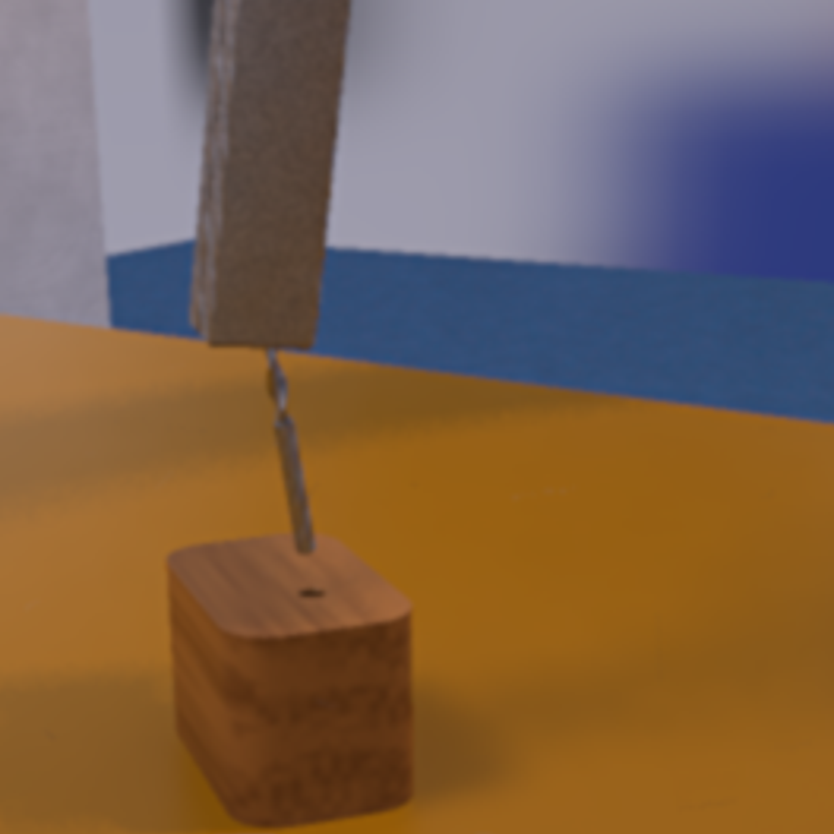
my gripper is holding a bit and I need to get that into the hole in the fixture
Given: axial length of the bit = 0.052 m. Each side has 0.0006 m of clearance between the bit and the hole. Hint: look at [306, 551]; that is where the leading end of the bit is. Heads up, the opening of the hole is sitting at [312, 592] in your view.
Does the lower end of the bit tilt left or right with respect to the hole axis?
right
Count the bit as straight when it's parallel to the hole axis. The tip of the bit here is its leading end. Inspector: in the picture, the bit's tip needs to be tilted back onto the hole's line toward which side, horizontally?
Left
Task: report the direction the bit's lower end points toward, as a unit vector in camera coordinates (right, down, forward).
[0.20, 0.94, 0.27]
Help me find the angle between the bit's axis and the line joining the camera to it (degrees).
73
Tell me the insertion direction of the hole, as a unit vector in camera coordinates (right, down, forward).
[0.06, 0.95, 0.30]
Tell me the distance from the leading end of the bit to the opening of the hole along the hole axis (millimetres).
7.4
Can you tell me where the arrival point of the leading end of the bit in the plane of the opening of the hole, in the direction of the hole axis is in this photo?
[308, 592]
